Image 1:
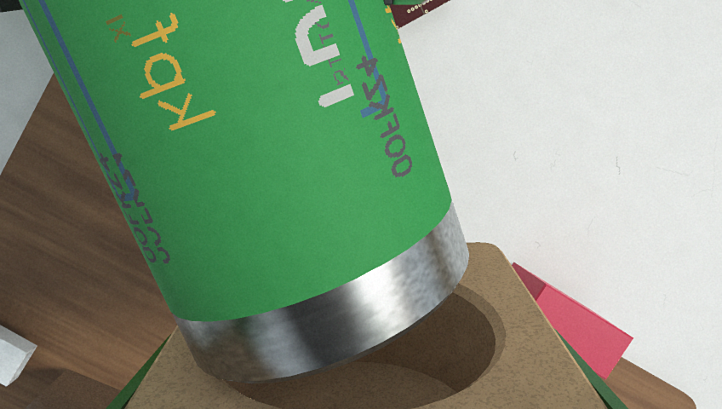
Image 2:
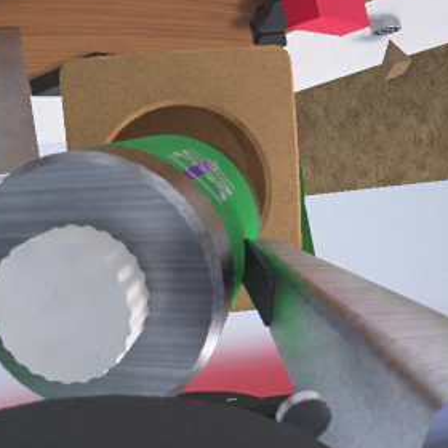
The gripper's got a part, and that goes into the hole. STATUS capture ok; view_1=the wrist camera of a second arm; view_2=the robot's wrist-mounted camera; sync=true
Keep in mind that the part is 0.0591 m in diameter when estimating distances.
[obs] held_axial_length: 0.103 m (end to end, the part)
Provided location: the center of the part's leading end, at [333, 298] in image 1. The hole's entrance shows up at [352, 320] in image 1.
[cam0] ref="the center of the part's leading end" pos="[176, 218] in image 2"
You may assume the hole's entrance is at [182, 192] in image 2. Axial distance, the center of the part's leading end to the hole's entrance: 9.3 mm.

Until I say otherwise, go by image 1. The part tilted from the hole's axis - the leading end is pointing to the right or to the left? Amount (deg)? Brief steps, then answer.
Leading end at [333, 298]
50 mm back along its center line: [239, 65]
If it were straight, that would be at [326, 49]
The difference has a component of 87.6 px to the left
At about 5.44 px/mm, that's 87.6 / 5.44 = 16.1 mm
Its back end leans asin(16.1 / 50) = 19° that way, so its leading end points to the right
Answer: right, 19 degrees
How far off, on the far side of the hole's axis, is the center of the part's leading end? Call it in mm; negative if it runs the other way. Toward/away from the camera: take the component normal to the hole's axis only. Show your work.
Leading end at [333, 298], hole at [352, 320]
Gap along the axis ≈ 9.3 mm
Pushed straight in, it lands at [334, 338]
Its miss has a component of 16.9 px nearer to the camera
Scale that way ≈ 2.24 px/mm
Offset = 16.9 / 2.24 = 7.5 mm
Answer: -7.5
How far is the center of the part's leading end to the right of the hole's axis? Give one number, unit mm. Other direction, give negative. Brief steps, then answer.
Leading end at [333, 298], hole at [352, 320]
Gap along the axis ≈ 9.3 mm
Pushed straight in, it lands at [334, 338]
Its miss has a component of 18.4 px to the left
Scale that way ≈ 4.56 px/mm
Offset = 18.4 / 4.56 = 4.0 mm
Answer: -4.0
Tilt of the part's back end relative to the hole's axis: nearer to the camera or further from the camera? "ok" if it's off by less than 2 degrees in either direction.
ok
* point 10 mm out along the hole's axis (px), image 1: [351, 280]
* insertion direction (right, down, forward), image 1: [0.01, 0.96, 0.28]
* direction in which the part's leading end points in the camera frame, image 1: [0.34, 0.91, 0.25]
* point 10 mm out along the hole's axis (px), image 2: [186, 195]
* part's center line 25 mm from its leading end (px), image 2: [159, 232]
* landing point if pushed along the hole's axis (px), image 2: [174, 213]
